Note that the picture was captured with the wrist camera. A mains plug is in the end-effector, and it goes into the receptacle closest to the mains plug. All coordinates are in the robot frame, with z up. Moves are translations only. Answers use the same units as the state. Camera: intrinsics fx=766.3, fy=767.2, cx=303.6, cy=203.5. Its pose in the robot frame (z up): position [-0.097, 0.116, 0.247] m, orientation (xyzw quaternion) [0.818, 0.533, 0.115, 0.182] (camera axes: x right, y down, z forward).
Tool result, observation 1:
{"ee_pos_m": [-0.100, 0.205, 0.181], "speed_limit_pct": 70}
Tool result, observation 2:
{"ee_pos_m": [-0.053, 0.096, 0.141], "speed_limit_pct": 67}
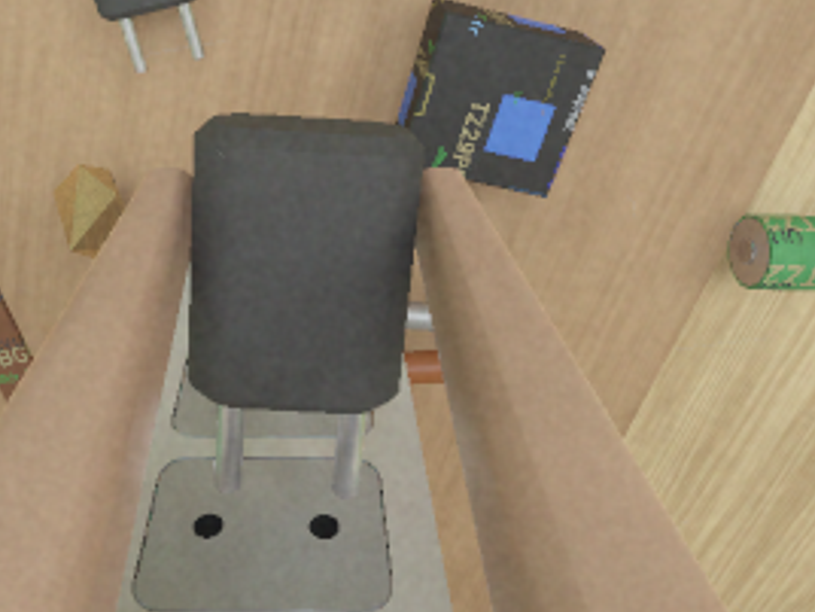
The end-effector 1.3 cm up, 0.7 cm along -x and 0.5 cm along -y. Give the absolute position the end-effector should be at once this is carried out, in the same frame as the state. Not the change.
[-0.060, 0.091, 0.154]
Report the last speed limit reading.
67%
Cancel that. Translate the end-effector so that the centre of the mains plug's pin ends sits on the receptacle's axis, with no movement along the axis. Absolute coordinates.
[-0.054, 0.093, 0.143]
